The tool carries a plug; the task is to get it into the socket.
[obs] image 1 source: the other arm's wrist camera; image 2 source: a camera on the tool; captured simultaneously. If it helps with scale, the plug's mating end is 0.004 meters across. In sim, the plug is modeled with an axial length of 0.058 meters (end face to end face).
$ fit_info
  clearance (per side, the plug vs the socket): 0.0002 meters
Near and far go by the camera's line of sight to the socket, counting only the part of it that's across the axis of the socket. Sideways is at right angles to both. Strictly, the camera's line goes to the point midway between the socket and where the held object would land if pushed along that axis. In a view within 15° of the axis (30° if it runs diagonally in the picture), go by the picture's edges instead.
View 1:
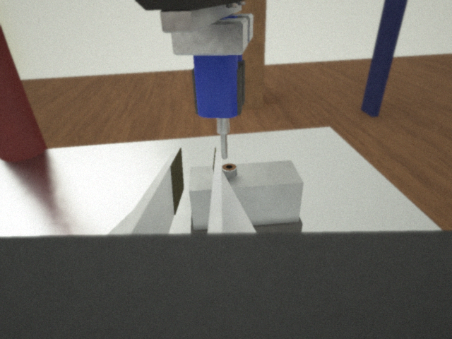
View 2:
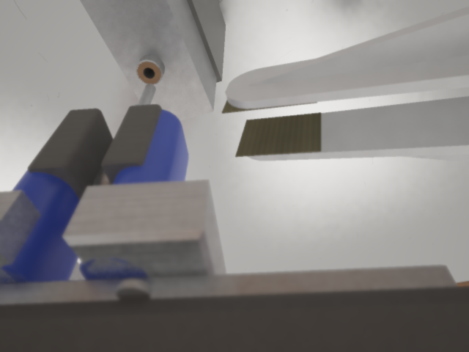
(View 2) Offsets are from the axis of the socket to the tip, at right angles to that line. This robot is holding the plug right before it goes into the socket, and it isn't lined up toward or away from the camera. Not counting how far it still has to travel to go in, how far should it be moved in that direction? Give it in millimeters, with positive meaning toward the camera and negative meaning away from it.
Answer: +1.2 mm
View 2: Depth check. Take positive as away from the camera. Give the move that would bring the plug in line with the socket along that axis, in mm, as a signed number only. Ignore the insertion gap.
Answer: -1.2
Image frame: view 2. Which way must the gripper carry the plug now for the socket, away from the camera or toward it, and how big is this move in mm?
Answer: Toward the camera, 1.2 mm.
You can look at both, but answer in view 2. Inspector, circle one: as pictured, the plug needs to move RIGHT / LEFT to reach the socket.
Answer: Left
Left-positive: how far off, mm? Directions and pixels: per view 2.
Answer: -2.6 mm
